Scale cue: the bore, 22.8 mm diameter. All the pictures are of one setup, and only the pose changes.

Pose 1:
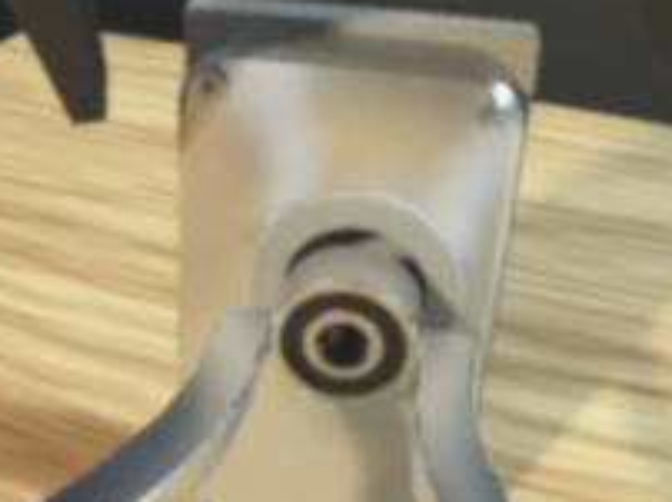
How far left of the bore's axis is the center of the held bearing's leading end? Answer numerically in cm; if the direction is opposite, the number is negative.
0.0
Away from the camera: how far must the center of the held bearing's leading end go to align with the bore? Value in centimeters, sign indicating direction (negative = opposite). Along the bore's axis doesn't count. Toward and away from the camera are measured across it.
0.0
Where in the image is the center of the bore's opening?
x=354, y=291

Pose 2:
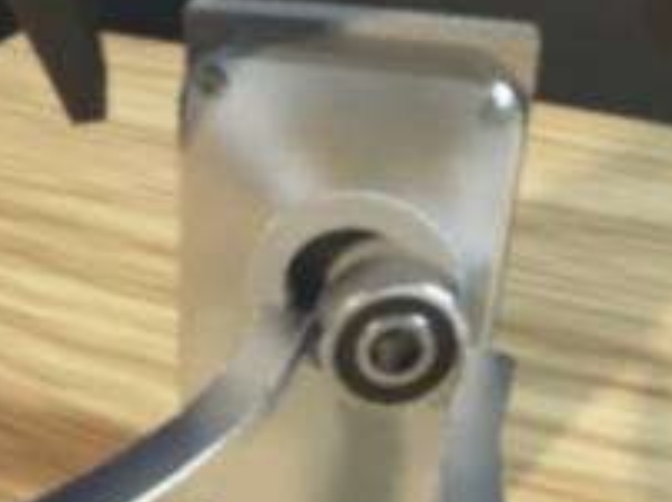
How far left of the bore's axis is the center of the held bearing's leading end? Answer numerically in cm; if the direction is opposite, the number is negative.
-0.5
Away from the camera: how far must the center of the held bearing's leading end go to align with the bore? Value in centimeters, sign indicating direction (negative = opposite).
-0.1
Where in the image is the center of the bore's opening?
x=354, y=291

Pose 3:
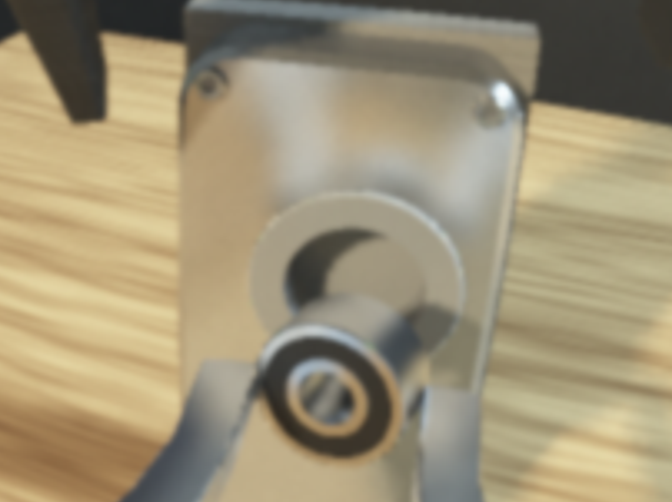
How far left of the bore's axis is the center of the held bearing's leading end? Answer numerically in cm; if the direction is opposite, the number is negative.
-0.2
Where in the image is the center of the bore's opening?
x=354, y=291

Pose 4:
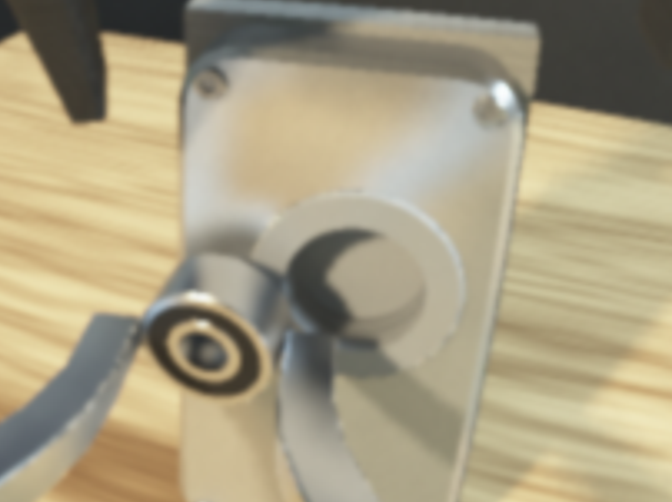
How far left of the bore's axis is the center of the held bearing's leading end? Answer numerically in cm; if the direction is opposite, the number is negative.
1.8
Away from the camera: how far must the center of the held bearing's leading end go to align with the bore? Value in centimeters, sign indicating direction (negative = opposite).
-0.8
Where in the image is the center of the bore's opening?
x=354, y=291

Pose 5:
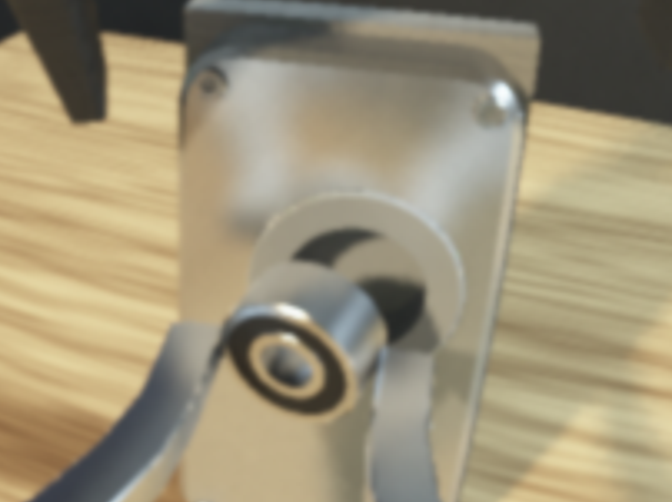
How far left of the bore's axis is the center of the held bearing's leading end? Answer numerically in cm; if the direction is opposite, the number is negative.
0.4
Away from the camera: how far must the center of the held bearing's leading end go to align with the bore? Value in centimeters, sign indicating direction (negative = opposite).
0.0
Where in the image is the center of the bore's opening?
x=354, y=291

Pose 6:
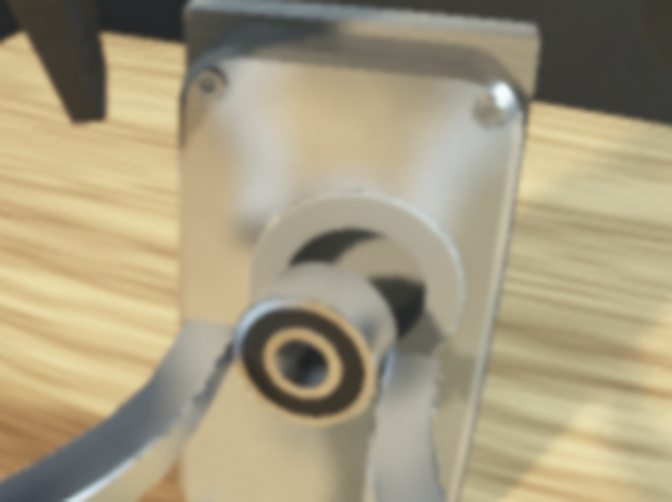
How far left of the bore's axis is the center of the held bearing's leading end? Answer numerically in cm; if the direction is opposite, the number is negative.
0.3
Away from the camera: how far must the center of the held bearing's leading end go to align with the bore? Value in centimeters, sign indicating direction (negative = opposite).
-0.1
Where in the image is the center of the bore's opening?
x=354, y=291

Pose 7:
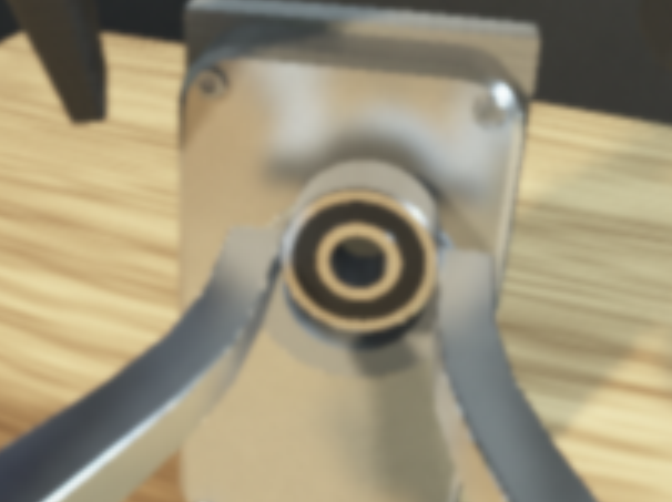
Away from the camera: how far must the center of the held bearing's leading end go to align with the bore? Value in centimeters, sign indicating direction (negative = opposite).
1.4
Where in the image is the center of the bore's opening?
x=354, y=291

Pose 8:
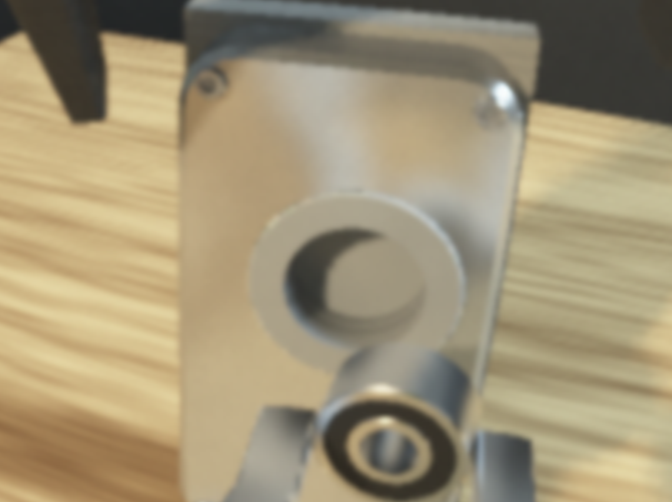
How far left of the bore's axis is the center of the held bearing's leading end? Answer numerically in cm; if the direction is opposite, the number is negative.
-1.0
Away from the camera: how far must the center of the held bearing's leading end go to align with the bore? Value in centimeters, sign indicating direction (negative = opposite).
-0.5
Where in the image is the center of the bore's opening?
x=354, y=291
